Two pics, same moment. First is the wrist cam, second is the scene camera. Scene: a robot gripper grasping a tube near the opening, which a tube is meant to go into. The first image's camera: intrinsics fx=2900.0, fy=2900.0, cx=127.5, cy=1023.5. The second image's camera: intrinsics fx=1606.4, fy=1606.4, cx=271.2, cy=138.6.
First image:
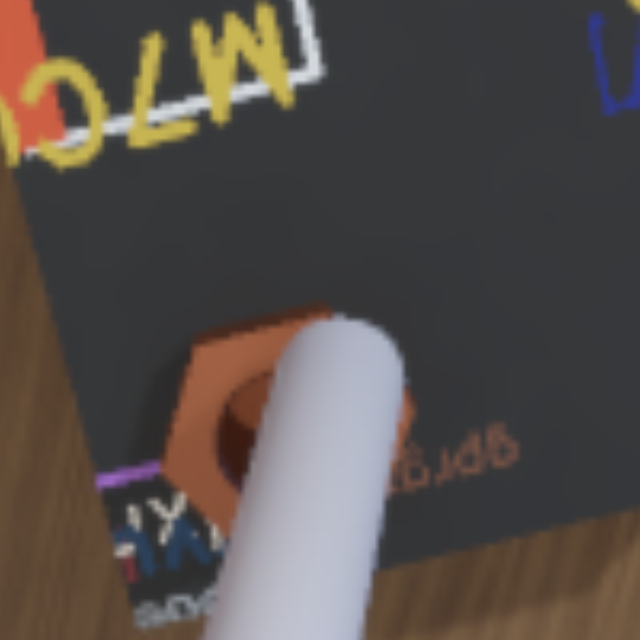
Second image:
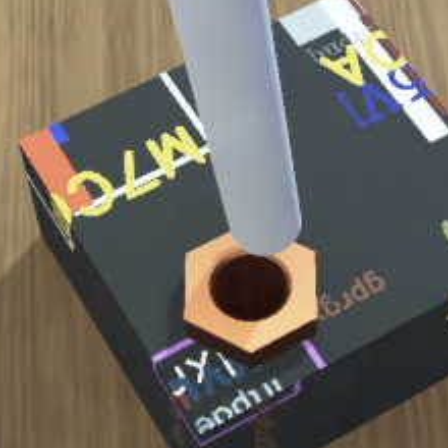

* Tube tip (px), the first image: (340, 380)
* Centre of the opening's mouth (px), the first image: (286, 440)
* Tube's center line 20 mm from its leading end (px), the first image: (320, 469)
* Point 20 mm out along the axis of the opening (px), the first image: (290, 497)
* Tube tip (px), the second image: (265, 222)
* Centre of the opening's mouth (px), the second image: (250, 285)
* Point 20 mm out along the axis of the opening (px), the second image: (247, 218)
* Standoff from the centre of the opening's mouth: 6.2 mm
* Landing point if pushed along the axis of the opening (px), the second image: (265, 242)
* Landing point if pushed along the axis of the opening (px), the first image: (338, 364)
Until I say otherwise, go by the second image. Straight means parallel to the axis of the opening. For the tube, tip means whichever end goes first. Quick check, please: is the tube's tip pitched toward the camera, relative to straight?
No
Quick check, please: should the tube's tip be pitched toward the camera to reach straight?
Yes
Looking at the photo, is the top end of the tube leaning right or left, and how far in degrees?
Left, 4°
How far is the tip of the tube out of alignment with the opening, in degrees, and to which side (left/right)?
4 degrees, right
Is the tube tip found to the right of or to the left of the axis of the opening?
Right
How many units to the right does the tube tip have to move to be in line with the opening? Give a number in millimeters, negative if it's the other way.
-2.7
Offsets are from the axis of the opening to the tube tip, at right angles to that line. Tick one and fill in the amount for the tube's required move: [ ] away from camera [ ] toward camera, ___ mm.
Toward camera, 8.0 mm
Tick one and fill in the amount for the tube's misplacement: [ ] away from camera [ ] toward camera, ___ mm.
Away from camera, 8.0 mm
